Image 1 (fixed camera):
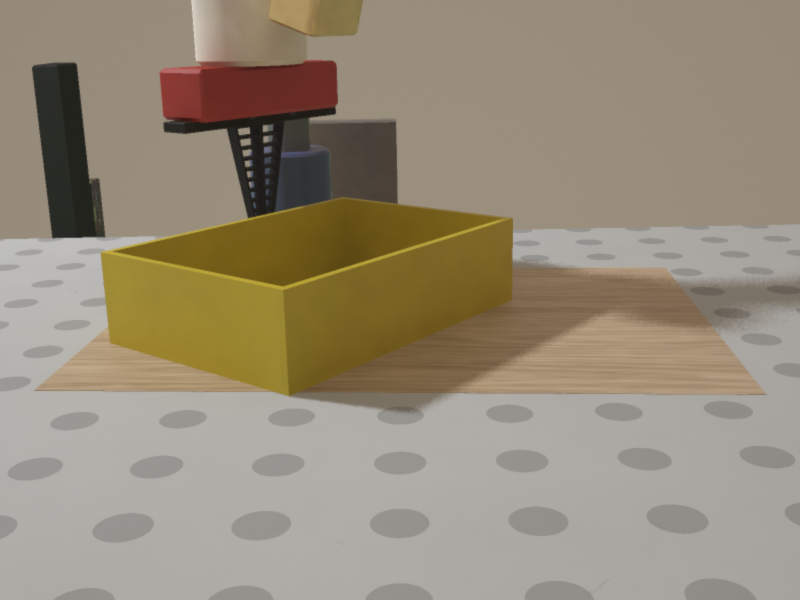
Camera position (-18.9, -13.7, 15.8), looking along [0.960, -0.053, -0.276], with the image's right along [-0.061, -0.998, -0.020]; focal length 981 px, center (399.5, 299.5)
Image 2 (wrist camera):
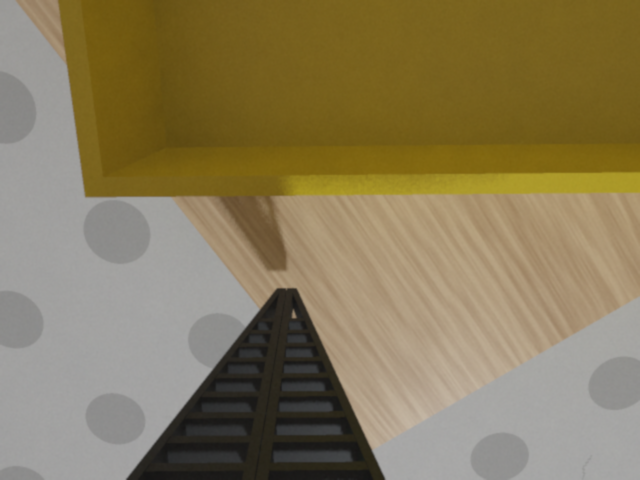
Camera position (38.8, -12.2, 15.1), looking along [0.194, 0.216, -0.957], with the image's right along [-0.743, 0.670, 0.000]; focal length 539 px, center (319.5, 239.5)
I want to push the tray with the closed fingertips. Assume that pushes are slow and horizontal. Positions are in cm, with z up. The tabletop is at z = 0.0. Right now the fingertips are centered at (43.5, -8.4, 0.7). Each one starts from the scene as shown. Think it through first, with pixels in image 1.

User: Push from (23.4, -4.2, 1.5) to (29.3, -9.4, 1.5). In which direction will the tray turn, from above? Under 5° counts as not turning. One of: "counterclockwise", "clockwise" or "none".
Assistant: Center of mass: (321, 291)
Path: (137, 354) to (263, 312)
The line of the push goes through the center of mass.
That leaves almost no lever to turn it.
Answer: none

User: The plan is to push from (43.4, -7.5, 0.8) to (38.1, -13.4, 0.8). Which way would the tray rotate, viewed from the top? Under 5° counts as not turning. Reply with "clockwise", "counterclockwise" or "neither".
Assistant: Center of mass: (321, 291)
Path: (249, 261) to (341, 279)
Looking along the push, its line passes 4.9 cm left of the center of mass.
Pushing on the left turns it clockwise.
Answer: clockwise

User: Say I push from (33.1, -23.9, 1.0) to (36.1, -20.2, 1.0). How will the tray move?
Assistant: Center of mass: (321, 291)
Path: (531, 293) to (457, 281)
Looking along the push, its line passes 7.7 cm right of the center of mass.
Pushing on the right turns it counterclockwise.
Answer: It slides, and turns counterclockwise by about 10° (seen from above).

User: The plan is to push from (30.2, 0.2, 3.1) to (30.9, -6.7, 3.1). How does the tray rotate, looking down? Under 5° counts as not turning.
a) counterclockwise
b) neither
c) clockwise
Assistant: Center of mass: (321, 291)
Path: (73, 285) to (210, 277)
Looking along the push, its line passes 1.0 cm right of the center of mass.
Pushing on the right turns it counterclockwise.
Answer: a

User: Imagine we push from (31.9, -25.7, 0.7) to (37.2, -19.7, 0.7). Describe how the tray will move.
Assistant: Center of mass: (321, 291)
Path: (567, 302) to (447, 281)
Looking along the push, its line passes 8.4 cm right of the center of mass.
Pushing on the right turns it counterclockwise.
Answer: It slides, and turns counterclockwise by about 15° (seen from above).
